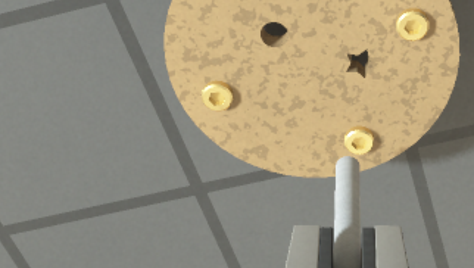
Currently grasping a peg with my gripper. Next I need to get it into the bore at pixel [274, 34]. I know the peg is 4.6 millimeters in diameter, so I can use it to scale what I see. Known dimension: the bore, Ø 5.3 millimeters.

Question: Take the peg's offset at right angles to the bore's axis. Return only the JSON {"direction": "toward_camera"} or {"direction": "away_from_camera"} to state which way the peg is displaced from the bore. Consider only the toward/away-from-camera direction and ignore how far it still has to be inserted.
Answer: {"direction": "away_from_camera"}

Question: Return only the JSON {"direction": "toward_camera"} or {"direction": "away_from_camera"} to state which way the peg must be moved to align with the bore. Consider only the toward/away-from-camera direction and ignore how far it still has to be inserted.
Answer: {"direction": "toward_camera"}

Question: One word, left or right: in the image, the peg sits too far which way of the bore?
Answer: right
